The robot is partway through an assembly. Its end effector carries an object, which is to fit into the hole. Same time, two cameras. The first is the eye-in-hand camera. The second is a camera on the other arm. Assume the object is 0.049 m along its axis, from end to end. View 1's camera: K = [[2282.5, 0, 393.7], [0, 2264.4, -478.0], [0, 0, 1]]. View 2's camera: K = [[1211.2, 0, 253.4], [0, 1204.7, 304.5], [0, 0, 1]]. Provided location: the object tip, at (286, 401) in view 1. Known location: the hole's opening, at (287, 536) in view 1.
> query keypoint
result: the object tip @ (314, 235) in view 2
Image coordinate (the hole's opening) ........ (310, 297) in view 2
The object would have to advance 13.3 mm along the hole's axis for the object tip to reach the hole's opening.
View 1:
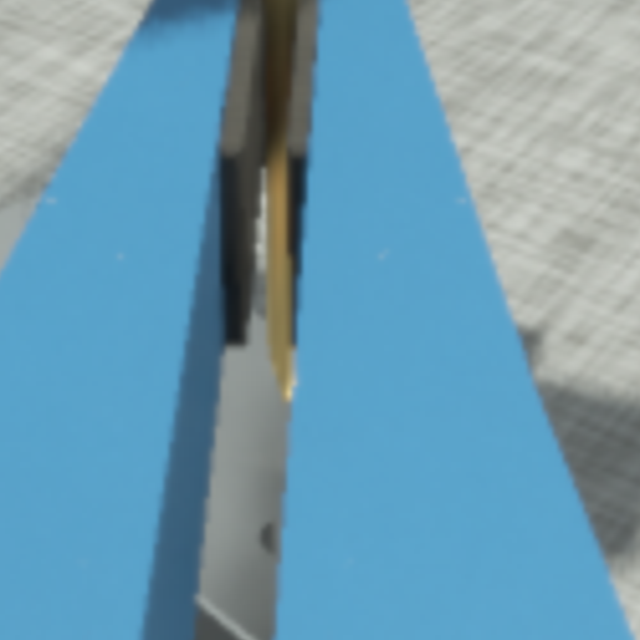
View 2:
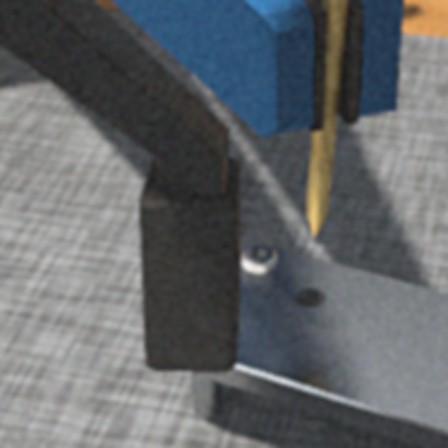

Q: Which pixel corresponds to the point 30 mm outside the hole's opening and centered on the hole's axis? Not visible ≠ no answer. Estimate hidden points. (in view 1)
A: (282, 249)

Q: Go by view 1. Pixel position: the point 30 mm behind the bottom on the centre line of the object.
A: (283, 82)

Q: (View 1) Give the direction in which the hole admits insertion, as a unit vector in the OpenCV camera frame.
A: [0.00, 0.96, 0.29]

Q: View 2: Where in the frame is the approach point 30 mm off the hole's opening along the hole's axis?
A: (312, 134)

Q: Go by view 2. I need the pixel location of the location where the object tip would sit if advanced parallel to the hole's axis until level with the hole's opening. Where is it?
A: (313, 303)

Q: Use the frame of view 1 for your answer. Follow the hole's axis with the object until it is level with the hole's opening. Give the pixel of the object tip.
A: (288, 524)

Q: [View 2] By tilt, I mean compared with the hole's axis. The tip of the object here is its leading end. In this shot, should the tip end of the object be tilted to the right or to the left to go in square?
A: It should be tilted to the right.

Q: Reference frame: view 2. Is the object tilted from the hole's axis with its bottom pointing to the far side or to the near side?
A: far side

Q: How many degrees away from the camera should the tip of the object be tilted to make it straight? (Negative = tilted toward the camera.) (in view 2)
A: -7.5°

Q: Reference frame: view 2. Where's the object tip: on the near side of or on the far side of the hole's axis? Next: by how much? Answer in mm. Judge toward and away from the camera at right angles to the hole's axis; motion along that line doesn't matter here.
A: near side, 1.5 mm

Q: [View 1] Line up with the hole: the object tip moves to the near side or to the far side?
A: near side
